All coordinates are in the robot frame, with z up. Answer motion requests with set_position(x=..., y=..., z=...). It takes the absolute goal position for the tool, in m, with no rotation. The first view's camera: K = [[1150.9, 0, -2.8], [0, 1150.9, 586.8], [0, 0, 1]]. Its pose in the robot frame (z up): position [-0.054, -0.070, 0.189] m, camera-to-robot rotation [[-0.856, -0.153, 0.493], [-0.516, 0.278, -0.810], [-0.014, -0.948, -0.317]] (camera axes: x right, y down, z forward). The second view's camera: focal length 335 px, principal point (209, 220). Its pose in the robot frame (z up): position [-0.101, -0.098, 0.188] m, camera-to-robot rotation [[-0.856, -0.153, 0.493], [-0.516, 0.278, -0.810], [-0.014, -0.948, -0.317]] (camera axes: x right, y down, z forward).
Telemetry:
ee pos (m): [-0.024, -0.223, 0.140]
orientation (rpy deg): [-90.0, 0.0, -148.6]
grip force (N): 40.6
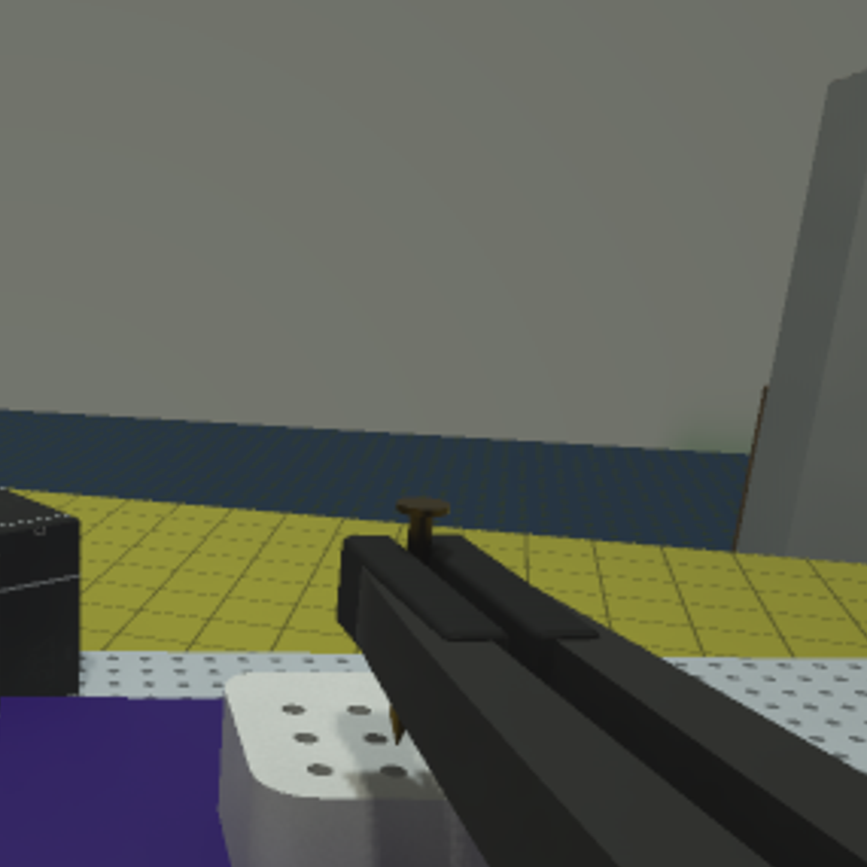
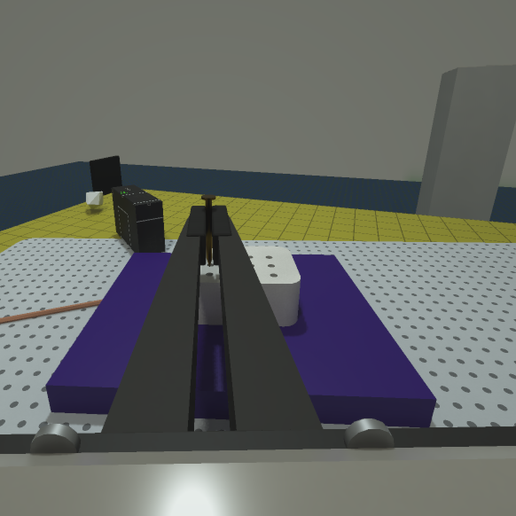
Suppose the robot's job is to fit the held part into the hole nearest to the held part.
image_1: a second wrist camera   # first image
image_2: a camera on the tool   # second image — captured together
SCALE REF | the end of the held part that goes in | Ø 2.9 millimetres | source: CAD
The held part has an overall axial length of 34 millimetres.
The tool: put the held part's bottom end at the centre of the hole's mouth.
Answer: set_position(x=-0.024, y=-0.223, z=0.136)

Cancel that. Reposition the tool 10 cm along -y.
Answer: set_position(x=-0.024, y=-0.323, z=0.140)
